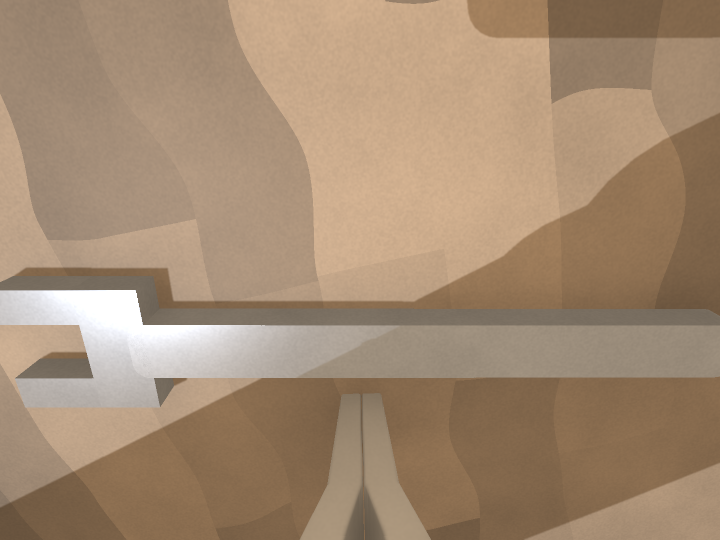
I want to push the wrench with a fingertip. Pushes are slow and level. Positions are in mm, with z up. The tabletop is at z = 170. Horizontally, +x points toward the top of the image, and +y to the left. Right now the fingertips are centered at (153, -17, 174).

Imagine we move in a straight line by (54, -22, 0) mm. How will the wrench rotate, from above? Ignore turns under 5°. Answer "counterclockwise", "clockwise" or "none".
counterclockwise
